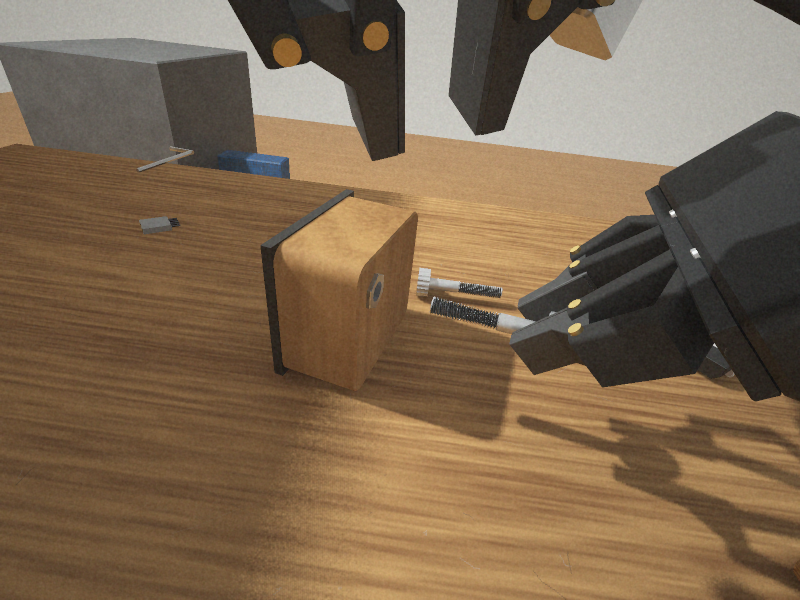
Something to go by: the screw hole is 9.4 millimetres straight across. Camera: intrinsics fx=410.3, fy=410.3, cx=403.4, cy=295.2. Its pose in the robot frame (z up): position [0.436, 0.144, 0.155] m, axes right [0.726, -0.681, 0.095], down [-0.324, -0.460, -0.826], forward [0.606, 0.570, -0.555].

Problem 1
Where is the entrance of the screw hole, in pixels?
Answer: [377, 291]

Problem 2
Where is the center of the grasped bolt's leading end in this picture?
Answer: [431, 304]

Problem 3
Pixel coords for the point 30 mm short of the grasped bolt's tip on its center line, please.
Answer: [500, 322]

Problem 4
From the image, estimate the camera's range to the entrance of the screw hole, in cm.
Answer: 18.3 cm

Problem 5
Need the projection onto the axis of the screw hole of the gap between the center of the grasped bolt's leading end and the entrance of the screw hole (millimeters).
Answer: 24.8 mm

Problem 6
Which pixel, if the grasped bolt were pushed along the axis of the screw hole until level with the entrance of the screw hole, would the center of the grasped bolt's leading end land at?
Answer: [379, 290]

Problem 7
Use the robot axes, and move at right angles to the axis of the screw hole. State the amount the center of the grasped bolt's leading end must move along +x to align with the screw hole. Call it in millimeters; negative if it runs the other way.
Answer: -2.3

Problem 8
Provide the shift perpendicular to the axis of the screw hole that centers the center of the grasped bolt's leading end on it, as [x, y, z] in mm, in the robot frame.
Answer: [-2.3, -1.2, 0.8]

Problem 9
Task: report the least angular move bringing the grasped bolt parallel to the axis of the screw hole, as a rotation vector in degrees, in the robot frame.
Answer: [0, 0, -2]

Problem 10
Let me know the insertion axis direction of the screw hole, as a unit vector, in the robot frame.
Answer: [-0.46, 0.89, 0.00]
